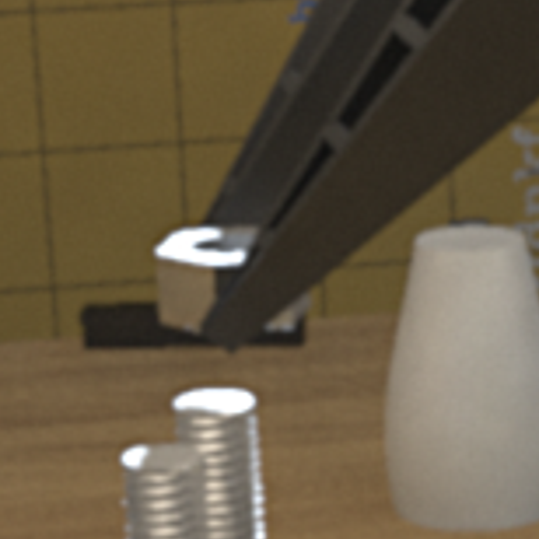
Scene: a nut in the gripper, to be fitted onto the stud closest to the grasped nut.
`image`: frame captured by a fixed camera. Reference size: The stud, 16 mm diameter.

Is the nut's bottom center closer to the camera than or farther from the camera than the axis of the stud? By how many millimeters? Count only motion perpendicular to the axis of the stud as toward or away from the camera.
Hard to tell from this view: probably between 7.0 mm closer and 4.0 mm farther. I'd look again from closer, or from another side.

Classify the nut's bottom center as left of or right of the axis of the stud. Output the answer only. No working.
Right

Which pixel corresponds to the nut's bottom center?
(236, 315)

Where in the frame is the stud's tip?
(214, 402)

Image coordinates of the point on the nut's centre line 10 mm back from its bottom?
(233, 263)

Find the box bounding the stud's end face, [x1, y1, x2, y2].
[177, 391, 251, 412]

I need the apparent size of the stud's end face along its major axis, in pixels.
75 px

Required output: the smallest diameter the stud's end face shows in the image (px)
21 px

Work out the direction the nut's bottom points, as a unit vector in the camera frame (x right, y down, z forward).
[0.03, 0.92, 0.39]

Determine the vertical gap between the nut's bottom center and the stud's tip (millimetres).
16.7 mm

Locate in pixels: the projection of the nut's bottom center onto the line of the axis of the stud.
(209, 316)

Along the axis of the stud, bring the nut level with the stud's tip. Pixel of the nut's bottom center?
(240, 400)

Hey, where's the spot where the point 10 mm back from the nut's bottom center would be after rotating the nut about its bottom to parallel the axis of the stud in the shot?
(233, 263)
